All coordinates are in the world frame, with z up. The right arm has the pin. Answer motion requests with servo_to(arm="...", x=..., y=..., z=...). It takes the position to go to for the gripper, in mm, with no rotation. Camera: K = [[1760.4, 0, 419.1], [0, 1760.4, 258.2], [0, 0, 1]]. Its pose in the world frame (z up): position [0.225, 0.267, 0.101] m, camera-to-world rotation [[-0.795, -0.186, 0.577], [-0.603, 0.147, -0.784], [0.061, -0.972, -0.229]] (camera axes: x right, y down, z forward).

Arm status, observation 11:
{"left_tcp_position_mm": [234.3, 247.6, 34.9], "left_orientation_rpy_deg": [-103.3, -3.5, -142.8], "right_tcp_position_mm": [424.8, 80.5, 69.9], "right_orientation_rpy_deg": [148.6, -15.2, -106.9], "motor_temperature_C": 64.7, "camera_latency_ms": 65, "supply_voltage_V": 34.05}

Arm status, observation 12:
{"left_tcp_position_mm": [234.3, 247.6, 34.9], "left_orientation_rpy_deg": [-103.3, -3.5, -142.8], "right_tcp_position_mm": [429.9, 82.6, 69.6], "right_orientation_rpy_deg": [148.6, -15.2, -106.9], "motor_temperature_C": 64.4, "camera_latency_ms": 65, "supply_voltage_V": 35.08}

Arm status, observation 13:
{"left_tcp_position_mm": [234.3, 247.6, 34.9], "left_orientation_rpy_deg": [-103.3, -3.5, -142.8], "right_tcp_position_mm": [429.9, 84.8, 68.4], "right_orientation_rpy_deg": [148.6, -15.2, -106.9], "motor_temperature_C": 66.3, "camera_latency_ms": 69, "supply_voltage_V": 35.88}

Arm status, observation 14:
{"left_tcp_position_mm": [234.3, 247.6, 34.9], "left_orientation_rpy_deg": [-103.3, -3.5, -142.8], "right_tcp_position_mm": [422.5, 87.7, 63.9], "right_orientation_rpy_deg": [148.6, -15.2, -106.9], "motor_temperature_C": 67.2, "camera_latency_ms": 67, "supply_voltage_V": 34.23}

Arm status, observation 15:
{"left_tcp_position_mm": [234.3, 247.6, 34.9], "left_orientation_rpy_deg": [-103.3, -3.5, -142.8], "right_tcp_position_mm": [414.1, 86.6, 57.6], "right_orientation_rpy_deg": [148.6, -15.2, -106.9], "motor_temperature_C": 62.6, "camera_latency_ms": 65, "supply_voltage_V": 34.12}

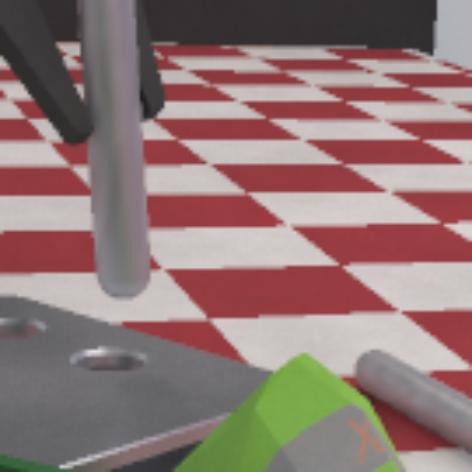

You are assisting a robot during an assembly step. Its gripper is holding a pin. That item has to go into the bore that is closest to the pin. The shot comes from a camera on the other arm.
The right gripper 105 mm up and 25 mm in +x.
servo_to(arm="right", x=439.1, y=86.6, z=162.6)
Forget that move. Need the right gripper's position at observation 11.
[424.8, 80.5, 69.9]
